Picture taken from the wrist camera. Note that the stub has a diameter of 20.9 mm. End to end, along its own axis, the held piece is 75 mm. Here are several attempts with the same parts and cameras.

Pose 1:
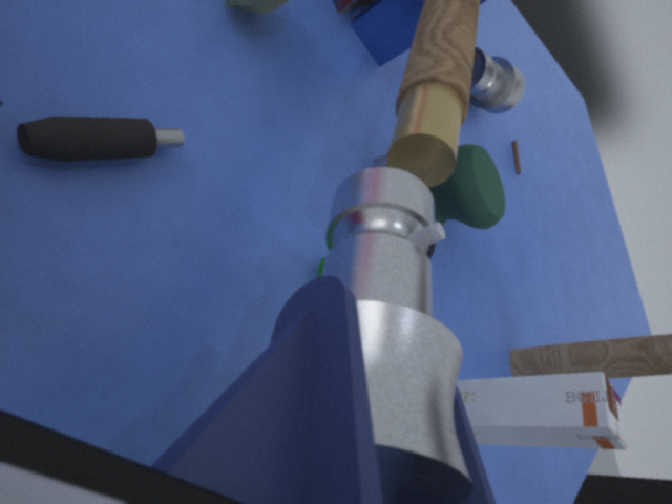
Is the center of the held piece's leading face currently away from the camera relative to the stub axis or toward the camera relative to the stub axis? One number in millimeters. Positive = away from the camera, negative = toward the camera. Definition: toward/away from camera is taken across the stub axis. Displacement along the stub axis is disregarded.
6.0
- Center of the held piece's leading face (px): (382, 208)
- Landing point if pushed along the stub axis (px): (391, 171)

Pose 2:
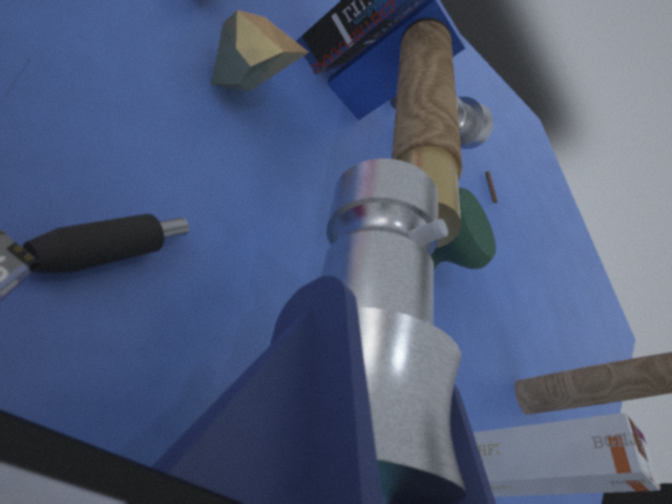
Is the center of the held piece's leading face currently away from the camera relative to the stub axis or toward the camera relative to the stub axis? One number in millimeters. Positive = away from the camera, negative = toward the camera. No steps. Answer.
-11.8
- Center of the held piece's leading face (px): (385, 198)
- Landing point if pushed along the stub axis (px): (385, 196)

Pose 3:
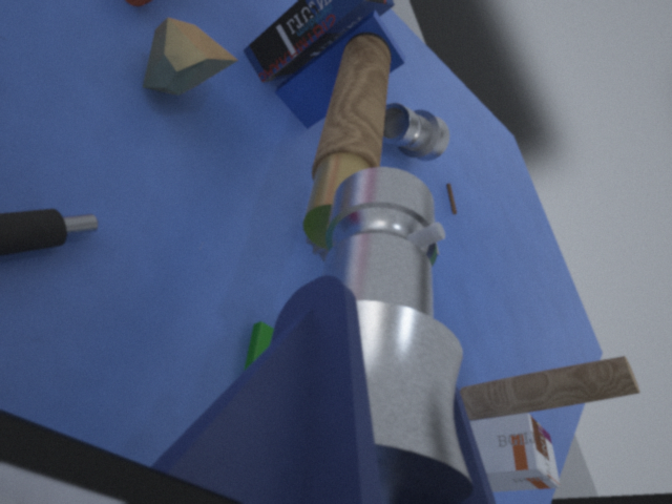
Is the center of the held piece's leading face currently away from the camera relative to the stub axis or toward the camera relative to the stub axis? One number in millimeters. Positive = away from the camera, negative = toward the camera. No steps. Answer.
-12.2
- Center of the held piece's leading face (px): (382, 208)
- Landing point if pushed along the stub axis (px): (382, 205)

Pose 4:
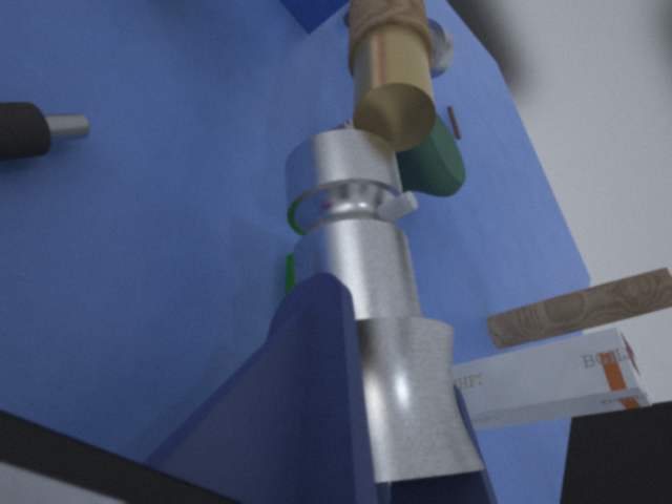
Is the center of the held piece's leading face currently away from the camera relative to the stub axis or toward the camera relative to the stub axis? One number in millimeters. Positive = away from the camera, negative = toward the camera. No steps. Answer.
10.9
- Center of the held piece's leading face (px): (340, 168)
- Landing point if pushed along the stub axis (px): (341, 155)

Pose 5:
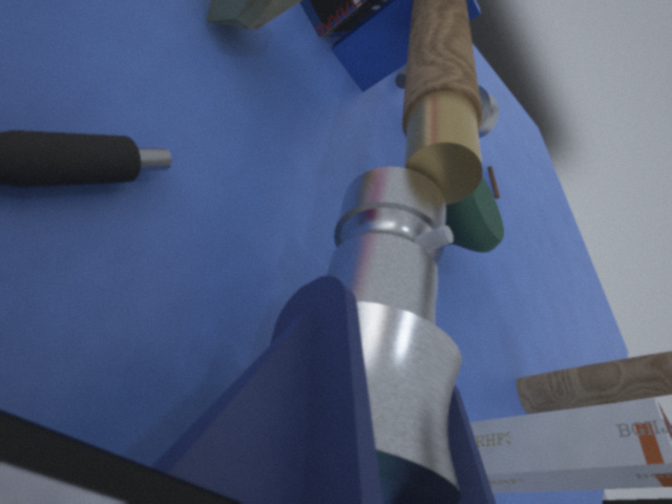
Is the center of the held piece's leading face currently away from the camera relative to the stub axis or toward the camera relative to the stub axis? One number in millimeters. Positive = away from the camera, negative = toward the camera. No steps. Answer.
11.1
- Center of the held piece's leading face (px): (393, 207)
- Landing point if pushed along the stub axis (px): (393, 205)
